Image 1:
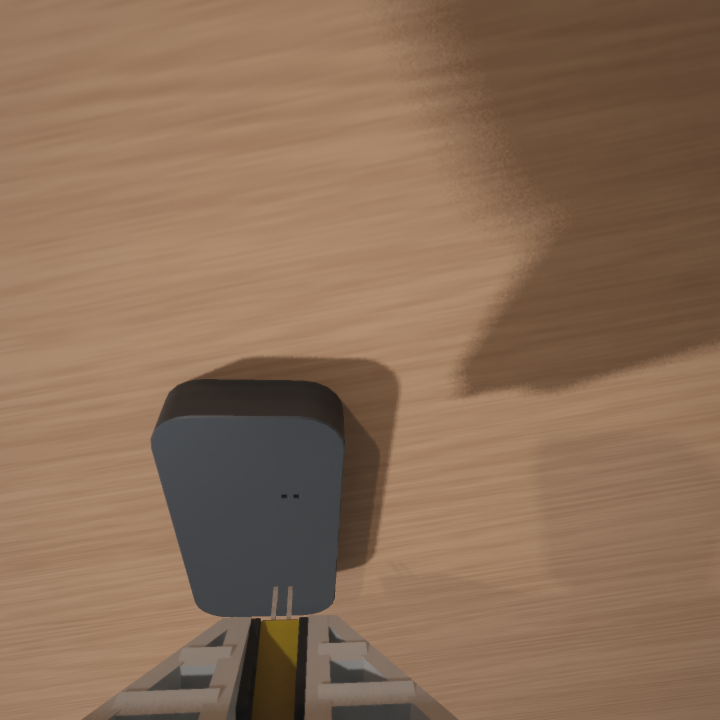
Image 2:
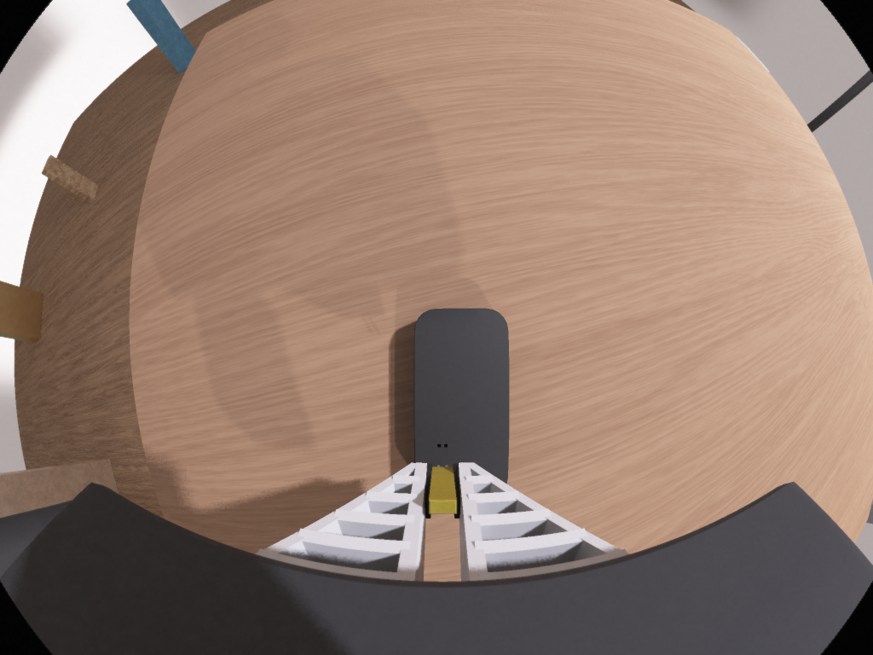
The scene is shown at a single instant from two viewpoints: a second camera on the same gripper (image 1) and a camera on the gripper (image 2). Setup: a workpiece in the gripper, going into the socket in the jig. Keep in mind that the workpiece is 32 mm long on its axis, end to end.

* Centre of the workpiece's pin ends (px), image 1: [283, 587]
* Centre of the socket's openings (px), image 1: [290, 496]
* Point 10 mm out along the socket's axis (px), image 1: [287, 539]
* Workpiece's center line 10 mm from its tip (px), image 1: [278, 649]
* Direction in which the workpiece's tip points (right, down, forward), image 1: [-0.06, -0.61, 0.79]
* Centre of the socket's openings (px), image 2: [442, 445]
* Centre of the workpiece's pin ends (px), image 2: [442, 466]
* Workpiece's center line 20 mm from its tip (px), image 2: [442, 488]
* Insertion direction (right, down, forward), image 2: [0.02, 0.14, 0.99]
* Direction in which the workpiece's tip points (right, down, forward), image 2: [0.02, 0.14, 0.99]
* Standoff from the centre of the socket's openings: 21 mm
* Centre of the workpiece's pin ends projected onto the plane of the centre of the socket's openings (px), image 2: [442, 450]
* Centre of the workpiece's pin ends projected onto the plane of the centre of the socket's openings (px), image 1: [289, 490]

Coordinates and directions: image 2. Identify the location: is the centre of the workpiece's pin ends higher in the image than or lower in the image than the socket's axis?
Lower

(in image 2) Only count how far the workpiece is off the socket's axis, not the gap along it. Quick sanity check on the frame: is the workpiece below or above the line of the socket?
Below

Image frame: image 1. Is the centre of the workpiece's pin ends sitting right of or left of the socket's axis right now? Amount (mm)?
0 mm

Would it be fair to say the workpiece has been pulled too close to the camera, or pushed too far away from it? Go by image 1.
pulled

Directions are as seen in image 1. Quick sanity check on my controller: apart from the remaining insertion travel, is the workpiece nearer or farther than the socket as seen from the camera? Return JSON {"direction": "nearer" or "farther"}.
{"direction": "nearer"}
